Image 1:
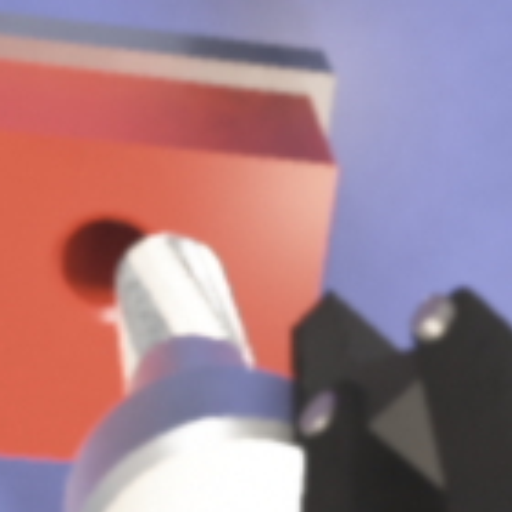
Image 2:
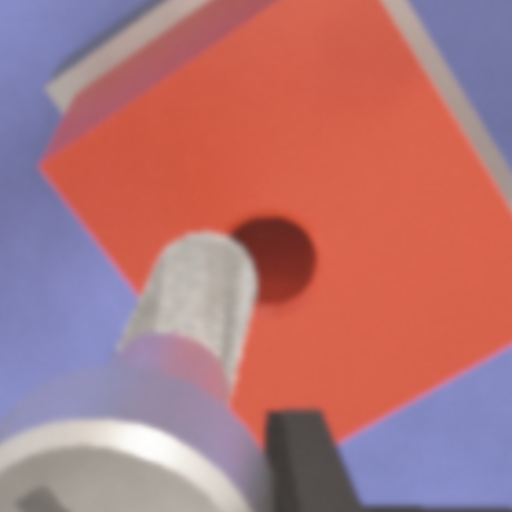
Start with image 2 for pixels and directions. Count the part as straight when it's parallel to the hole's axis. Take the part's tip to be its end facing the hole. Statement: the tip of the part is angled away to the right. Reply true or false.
true

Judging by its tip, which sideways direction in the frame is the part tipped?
Right

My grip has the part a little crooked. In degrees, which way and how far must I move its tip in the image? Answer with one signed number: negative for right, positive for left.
6°

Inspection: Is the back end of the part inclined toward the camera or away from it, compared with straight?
The back end is inclined 3° toward the camera.

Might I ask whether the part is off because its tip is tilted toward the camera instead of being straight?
No

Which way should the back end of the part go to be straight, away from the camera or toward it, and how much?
Away from the camera, 3 degrees.

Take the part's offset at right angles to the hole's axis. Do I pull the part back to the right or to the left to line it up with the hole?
right

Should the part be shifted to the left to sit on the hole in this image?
No

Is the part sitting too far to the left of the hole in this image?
Yes

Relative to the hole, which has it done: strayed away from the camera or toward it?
toward

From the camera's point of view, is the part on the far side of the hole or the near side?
The near side
